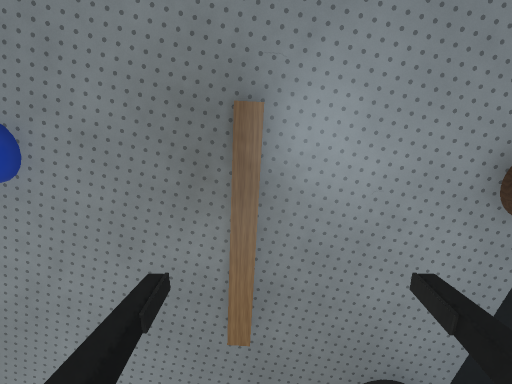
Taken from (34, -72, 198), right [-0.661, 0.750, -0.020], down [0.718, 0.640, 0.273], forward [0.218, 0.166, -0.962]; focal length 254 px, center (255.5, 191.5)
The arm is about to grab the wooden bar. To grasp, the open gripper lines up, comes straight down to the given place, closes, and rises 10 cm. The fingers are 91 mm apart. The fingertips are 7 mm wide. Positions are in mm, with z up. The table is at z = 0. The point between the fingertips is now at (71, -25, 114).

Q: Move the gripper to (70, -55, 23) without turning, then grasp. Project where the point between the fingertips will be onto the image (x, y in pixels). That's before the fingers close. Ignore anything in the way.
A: (245, 177)

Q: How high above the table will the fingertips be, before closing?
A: 23 mm

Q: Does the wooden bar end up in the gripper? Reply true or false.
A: false

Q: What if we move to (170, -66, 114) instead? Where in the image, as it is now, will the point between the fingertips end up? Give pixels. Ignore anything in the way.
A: (66, 372)

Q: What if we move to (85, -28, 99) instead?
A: (258, 276)

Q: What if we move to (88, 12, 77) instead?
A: (308, 299)

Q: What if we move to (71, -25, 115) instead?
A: (289, 281)

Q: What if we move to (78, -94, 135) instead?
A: (89, 195)

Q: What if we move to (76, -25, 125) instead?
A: (282, 308)
